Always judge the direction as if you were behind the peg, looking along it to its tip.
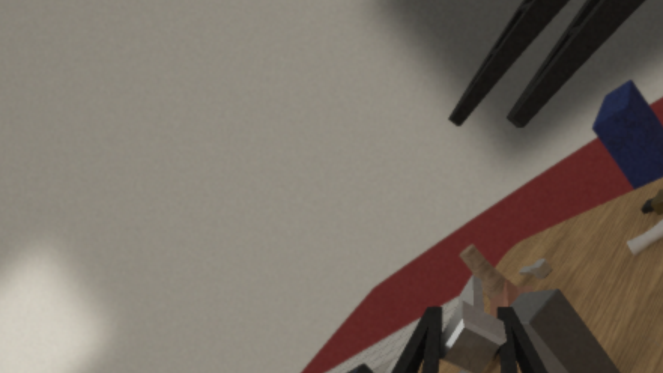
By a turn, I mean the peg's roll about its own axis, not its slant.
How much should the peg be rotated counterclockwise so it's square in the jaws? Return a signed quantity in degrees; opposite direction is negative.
30
